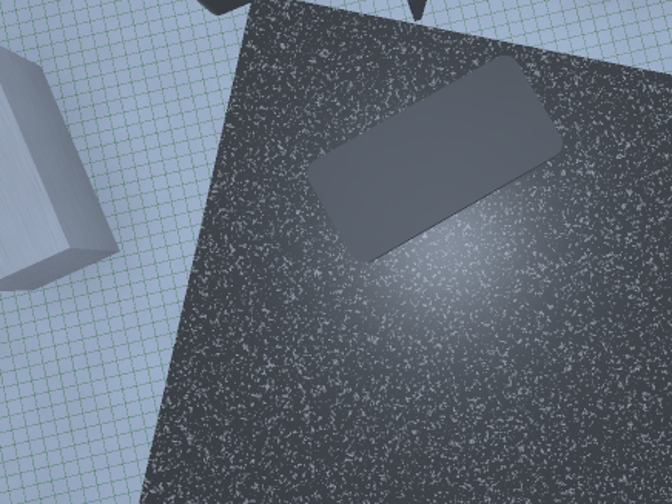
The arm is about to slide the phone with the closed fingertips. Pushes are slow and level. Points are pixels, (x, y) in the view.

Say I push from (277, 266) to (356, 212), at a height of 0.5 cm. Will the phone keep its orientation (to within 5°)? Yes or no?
Yes
